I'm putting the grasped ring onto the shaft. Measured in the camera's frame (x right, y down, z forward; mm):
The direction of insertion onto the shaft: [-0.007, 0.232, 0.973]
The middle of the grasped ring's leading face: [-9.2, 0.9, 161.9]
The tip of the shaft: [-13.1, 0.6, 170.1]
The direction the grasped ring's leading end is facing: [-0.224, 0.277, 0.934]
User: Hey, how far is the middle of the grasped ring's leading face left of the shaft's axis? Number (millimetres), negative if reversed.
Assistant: -3.9

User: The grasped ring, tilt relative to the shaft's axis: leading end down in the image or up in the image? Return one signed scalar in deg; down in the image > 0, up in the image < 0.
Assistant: 3

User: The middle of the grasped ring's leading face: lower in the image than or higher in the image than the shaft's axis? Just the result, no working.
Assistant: lower

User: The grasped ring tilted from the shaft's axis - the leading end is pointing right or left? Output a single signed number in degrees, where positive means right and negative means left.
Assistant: -13
